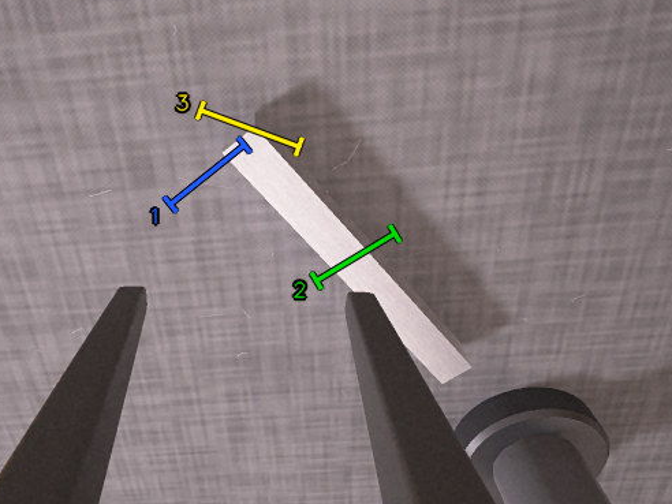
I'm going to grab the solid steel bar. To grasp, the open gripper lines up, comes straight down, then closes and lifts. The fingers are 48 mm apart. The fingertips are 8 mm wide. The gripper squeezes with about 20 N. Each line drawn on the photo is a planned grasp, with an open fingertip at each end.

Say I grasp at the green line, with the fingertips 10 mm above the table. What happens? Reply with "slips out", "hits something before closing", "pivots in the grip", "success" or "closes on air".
success
